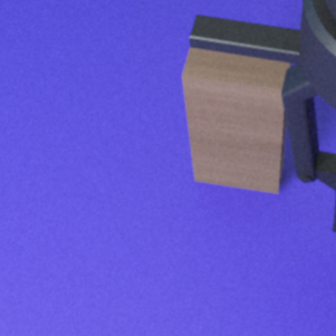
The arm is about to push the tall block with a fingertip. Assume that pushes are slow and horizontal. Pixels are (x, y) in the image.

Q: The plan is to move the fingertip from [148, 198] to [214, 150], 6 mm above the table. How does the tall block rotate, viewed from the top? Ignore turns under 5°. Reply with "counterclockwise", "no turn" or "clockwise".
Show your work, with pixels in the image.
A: In the image, it goes mostly right.
The center of mass is at [238, 124]. Projected to the push's height, it's at [239, 166].
The push's line passes above the center of mass.
Pushing right, above the center of mass, turns it clockwise.
Answer: clockwise
